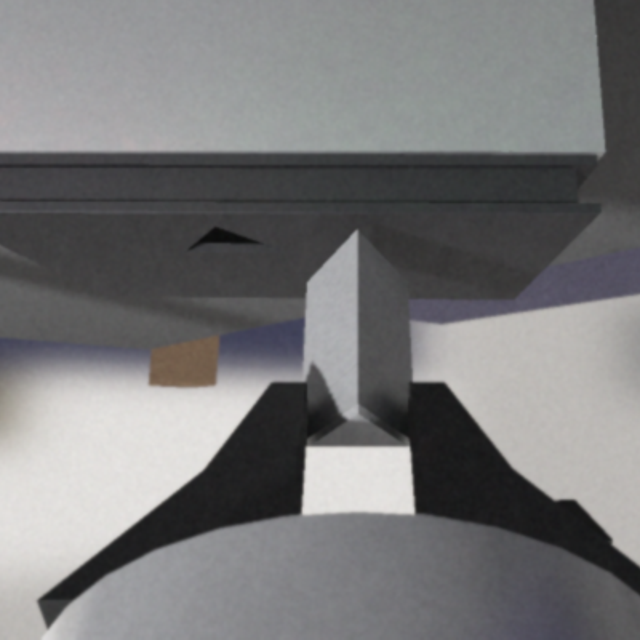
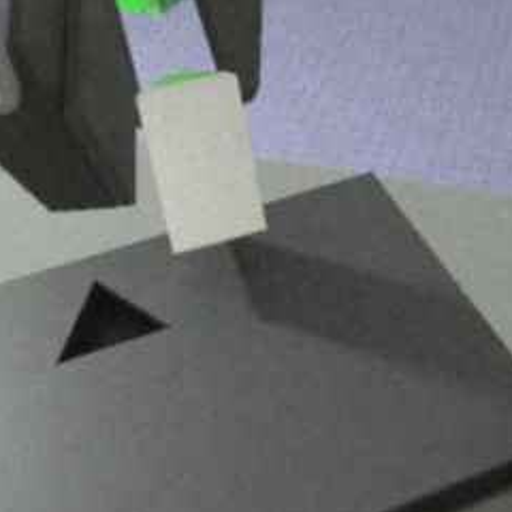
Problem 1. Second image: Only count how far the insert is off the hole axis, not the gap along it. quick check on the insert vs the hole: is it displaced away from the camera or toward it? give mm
away from the camera, 11.7 mm
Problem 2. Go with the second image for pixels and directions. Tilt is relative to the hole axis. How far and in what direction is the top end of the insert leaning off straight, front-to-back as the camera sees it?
21° away from the camera
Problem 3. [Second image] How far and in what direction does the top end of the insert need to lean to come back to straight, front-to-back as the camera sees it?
21° toward the camera
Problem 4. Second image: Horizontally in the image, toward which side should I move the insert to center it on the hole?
The left.
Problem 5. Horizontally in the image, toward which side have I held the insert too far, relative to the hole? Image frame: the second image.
The right.
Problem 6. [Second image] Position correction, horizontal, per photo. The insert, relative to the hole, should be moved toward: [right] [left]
Left
